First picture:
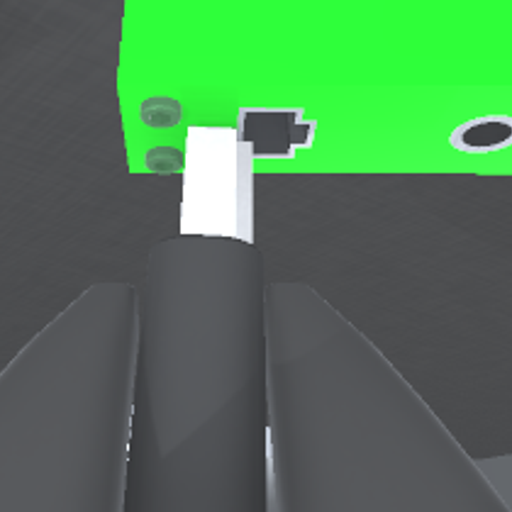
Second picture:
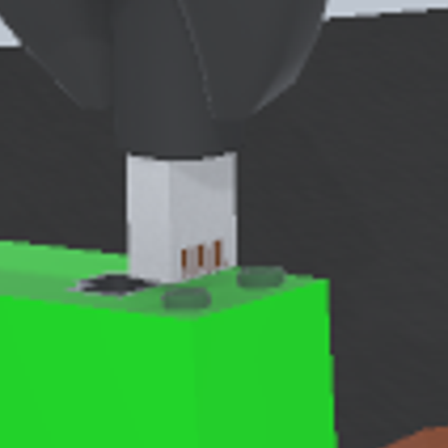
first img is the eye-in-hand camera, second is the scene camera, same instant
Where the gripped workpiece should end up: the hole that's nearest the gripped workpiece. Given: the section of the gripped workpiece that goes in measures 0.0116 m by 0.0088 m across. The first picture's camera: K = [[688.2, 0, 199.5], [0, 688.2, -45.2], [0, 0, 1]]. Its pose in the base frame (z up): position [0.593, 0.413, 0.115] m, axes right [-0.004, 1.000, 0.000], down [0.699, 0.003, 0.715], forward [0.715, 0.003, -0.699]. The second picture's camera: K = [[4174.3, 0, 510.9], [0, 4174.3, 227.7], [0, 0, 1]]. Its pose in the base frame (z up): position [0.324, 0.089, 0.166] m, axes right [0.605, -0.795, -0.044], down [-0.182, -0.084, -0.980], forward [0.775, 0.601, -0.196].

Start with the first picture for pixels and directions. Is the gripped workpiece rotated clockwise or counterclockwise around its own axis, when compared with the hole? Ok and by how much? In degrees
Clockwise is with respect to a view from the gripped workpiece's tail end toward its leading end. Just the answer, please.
0°
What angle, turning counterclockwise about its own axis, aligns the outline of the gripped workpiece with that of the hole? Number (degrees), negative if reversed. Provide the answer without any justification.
0
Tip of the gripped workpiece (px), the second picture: [182, 272]
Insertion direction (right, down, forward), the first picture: [0.00, -0.71, 0.70]
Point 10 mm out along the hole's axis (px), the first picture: [272, 201]
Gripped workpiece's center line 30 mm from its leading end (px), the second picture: [178, 21]
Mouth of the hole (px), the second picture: [131, 282]
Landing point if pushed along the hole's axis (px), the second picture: [183, 288]
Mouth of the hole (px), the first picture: [267, 134]
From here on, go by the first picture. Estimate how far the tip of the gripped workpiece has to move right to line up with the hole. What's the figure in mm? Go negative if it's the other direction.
7.9
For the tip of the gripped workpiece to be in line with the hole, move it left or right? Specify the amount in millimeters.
Right, 7.9 mm
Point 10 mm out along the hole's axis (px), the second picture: [126, 200]
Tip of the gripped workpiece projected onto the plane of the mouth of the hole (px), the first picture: [211, 135]
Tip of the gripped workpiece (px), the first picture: [212, 147]
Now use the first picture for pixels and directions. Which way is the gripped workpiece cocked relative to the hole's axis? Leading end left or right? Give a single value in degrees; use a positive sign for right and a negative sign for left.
3
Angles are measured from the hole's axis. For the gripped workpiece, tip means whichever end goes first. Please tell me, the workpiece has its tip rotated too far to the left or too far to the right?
Too far to the right.
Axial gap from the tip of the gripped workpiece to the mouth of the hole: 1.9 mm
